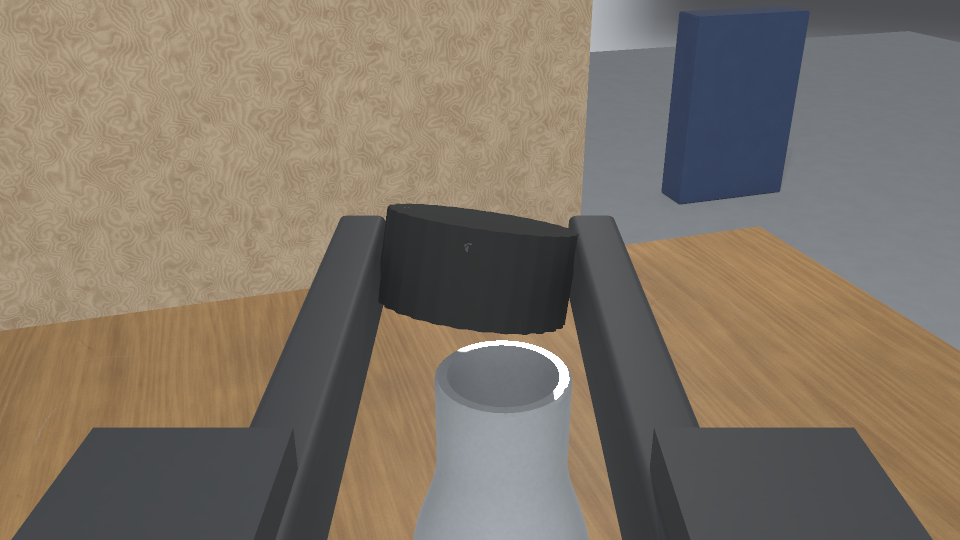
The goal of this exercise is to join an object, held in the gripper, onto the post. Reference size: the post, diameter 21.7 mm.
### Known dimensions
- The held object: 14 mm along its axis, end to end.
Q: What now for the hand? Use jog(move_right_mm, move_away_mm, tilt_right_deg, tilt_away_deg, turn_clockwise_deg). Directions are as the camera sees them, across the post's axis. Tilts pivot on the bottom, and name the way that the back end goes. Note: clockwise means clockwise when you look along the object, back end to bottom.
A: jog(5.1, -2.9, -8, -17, 0)
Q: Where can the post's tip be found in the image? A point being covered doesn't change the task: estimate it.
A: (503, 374)
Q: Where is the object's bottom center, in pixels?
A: (470, 308)
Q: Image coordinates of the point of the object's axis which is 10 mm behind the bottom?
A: (479, 245)
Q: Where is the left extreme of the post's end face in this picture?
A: (437, 374)
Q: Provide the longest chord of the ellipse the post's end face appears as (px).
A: 132 px
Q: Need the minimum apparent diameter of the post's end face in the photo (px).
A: 72 px
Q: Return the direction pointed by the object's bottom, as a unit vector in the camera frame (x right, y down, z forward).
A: [-0.14, 0.98, 0.16]
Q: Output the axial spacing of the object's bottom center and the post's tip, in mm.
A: 10.2 mm
